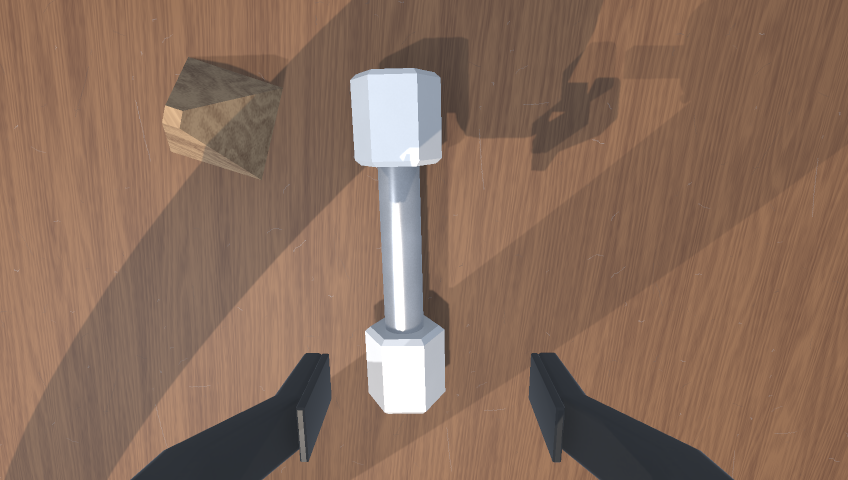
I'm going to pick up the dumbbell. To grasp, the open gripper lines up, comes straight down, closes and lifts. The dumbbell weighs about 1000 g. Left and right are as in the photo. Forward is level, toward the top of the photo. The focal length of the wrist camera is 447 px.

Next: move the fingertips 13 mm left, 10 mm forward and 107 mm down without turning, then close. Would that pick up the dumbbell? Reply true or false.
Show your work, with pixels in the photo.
Open fingertips: [347, 258] and [465, 258]
Their height above the table: 41 mm
Way in: clear.
Between the pads: nothing. They close 7 mm short of it.
Answer: false
